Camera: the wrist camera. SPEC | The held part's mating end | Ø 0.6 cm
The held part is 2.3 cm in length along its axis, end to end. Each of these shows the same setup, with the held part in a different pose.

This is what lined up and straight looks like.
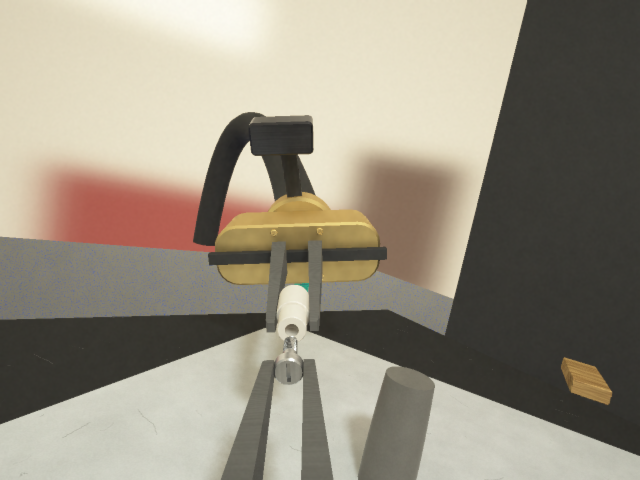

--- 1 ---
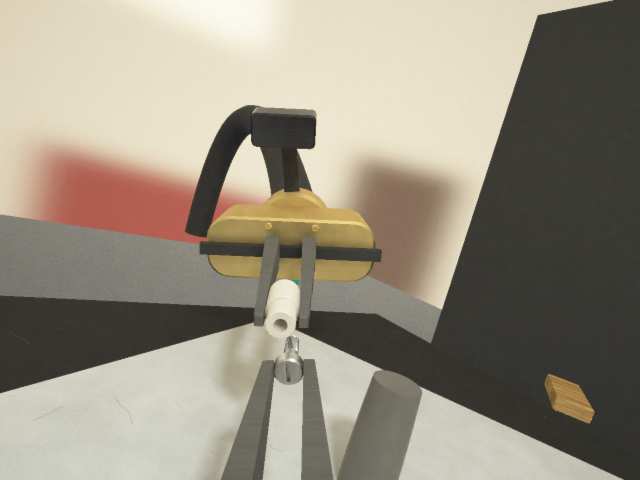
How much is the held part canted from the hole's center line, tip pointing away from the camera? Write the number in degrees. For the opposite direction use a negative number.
-1
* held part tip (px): [292, 341]

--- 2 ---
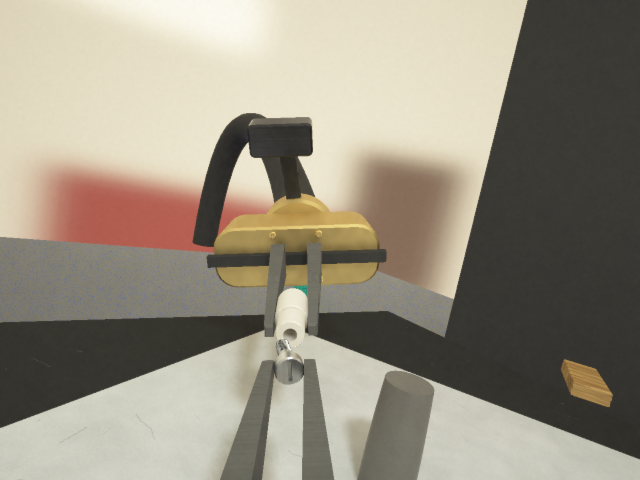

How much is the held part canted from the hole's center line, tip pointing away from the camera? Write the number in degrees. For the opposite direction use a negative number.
5
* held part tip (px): [282, 344]

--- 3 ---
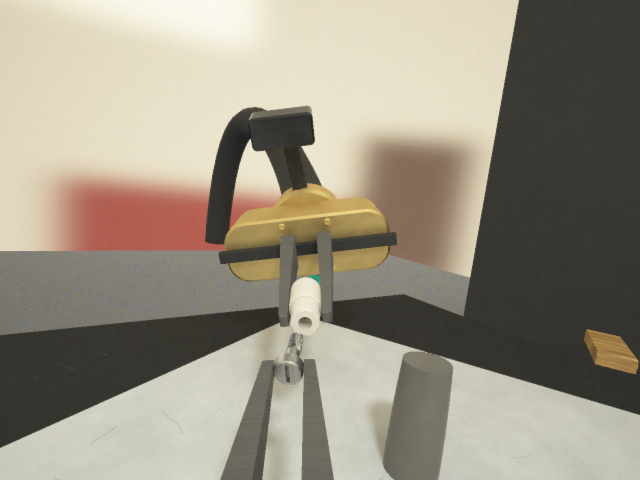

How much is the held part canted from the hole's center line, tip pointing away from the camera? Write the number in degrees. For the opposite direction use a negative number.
-6
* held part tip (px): [297, 337]

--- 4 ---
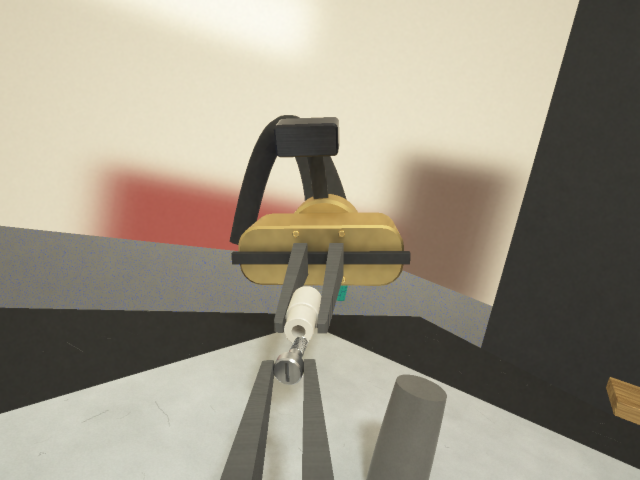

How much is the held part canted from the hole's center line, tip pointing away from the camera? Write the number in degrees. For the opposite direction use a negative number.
-2
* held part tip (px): [301, 342]

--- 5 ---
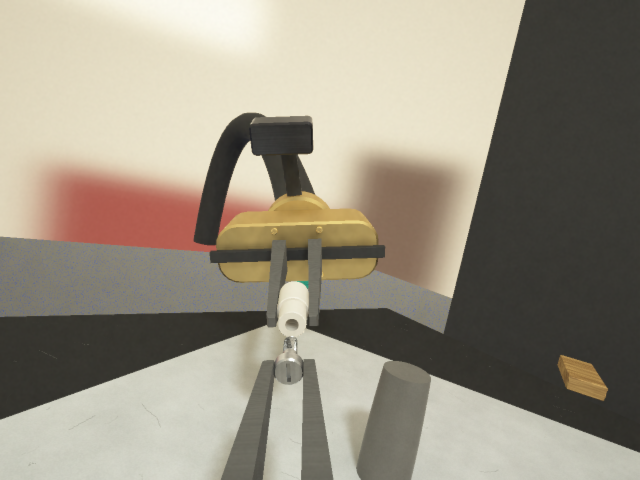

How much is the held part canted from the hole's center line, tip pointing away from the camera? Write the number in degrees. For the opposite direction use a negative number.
0
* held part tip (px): [290, 341]

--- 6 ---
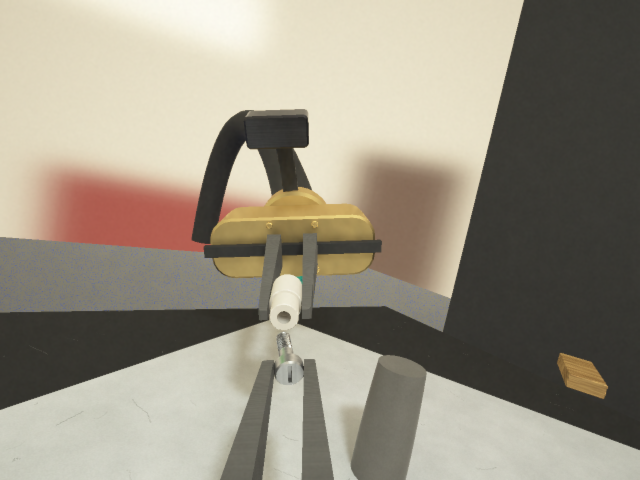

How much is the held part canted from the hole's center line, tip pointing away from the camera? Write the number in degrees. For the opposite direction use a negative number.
-7
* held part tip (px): [283, 337]

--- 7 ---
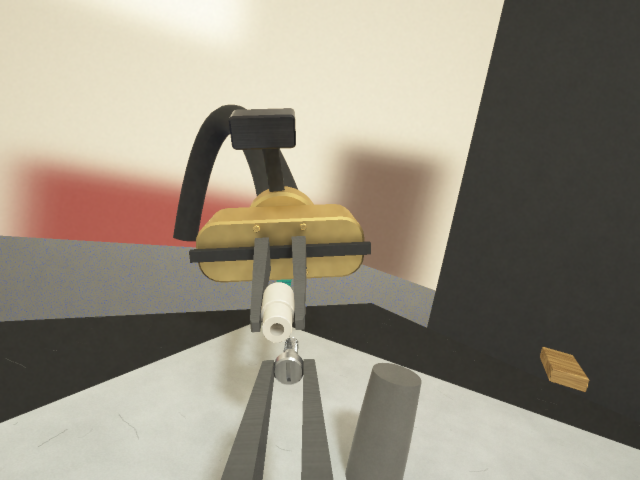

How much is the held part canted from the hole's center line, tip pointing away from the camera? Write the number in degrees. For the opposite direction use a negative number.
3
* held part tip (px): [291, 343]
